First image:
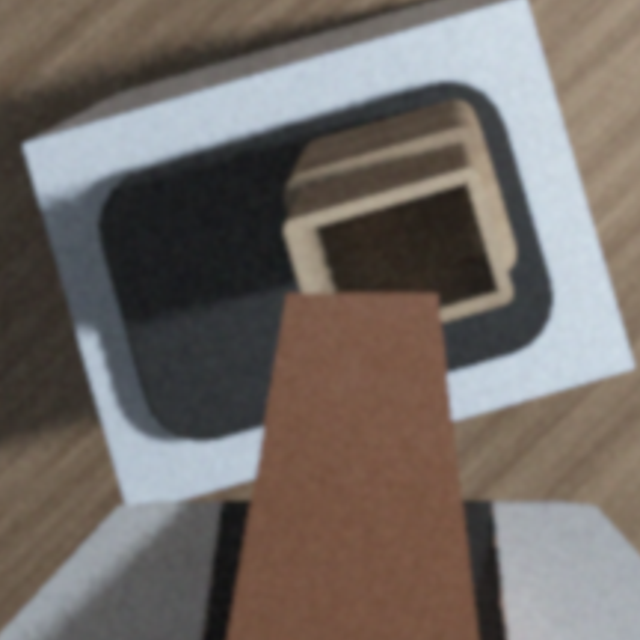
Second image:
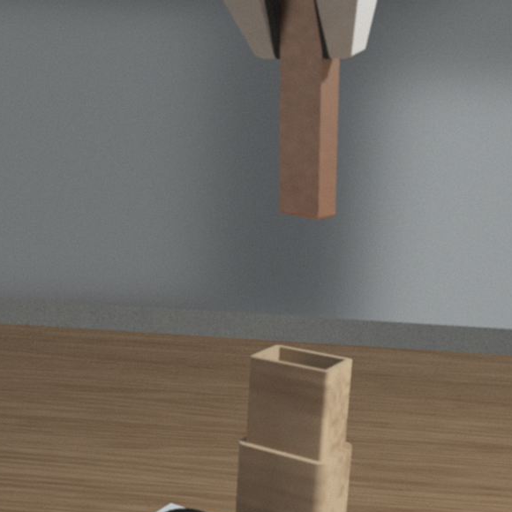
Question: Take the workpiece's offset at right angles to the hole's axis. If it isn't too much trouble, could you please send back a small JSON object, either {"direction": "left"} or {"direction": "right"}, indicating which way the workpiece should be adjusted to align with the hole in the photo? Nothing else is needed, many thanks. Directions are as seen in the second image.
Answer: {"direction": "right"}
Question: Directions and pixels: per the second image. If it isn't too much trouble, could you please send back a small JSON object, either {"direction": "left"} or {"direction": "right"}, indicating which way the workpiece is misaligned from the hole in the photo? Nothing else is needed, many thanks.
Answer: {"direction": "left"}
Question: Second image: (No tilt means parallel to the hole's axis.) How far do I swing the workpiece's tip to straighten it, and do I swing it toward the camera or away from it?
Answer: 5°, toward the camera
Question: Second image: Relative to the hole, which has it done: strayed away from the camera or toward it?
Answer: away
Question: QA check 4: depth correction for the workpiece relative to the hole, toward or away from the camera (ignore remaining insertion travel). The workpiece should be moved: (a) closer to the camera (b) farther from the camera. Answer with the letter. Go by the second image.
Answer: a
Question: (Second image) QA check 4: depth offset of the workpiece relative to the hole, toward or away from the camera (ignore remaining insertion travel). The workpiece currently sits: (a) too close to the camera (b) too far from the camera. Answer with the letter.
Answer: b
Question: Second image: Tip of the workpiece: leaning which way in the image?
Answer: Right
